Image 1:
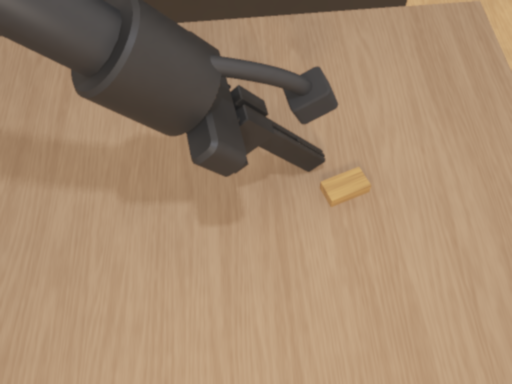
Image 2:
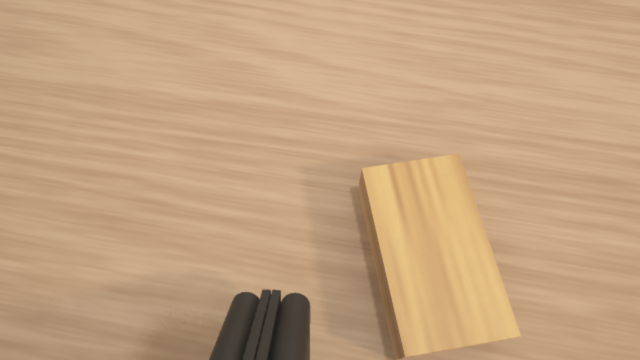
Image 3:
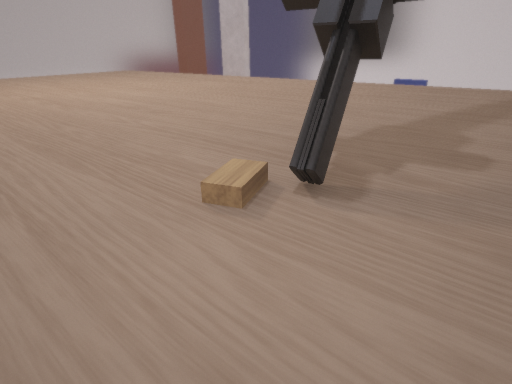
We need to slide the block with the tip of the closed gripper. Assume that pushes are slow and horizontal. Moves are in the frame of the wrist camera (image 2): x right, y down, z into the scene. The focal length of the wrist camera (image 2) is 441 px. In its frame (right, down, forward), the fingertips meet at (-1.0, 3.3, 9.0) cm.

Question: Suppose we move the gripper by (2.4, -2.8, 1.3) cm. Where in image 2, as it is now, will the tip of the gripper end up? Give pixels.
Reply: (379, 200)

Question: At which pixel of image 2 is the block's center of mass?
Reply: (428, 252)

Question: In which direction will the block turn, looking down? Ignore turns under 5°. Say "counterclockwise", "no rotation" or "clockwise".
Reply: clockwise
